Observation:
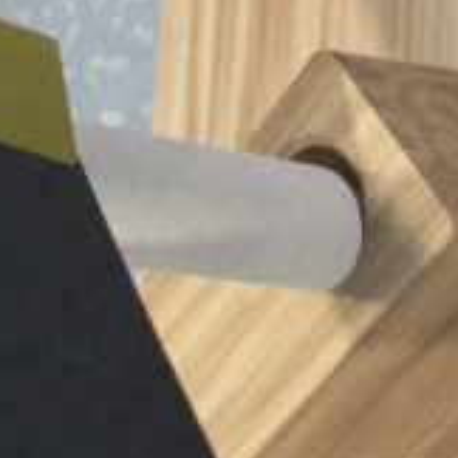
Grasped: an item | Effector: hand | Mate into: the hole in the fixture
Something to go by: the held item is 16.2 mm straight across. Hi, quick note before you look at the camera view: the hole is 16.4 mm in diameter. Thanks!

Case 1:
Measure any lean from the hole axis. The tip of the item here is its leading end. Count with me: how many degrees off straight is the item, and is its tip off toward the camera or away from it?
2 degrees, away from the camera.

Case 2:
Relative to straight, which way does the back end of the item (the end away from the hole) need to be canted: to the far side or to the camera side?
Far side

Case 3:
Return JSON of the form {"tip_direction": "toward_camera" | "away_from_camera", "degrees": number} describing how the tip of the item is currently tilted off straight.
{"tip_direction": "away_from_camera", "degrees": 2}

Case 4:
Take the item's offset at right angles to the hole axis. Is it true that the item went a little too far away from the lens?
No

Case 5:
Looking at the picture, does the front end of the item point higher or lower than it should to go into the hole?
lower

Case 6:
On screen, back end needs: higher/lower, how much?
Lower, 4°

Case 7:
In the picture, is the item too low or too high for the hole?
It's too low in the picture.
